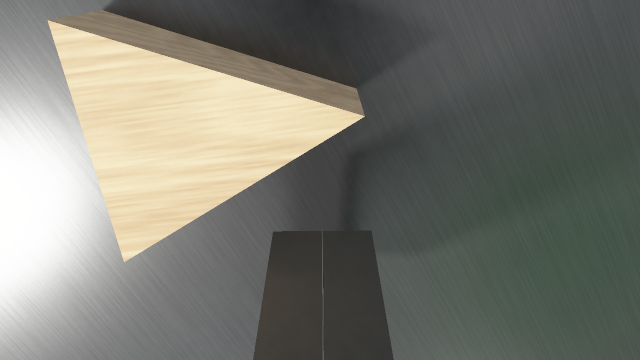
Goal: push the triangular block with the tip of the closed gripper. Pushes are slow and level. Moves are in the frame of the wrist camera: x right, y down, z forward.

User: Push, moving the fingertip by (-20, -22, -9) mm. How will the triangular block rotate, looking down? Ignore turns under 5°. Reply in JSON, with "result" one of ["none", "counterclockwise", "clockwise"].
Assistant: {"result": "none"}

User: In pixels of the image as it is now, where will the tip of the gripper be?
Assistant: (210, 161)
